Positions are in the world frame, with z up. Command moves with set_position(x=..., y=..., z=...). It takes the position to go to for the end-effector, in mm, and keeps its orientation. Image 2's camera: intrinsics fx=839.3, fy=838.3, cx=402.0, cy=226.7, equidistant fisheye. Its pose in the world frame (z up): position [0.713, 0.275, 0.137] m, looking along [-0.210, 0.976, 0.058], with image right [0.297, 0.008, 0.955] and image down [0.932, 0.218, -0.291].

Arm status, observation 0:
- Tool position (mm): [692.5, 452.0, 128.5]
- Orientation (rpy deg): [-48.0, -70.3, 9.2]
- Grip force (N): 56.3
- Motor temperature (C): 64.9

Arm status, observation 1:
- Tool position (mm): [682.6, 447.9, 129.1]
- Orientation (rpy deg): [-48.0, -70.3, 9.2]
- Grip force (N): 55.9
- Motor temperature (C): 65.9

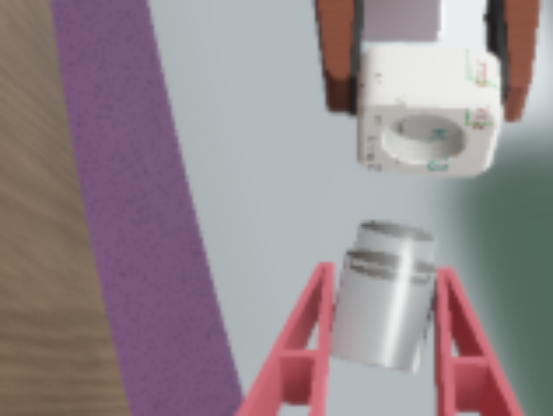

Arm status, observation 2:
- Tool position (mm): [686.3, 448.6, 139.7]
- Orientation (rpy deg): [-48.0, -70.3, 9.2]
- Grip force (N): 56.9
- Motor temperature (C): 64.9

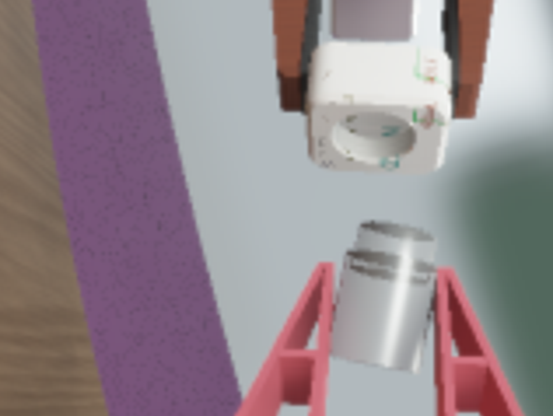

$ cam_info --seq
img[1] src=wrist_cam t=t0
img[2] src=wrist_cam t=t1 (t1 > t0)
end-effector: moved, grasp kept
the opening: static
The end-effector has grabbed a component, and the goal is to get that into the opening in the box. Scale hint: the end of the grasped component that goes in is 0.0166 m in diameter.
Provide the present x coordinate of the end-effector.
686.3 mm
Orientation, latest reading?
[-48.0, -70.3, 9.2]
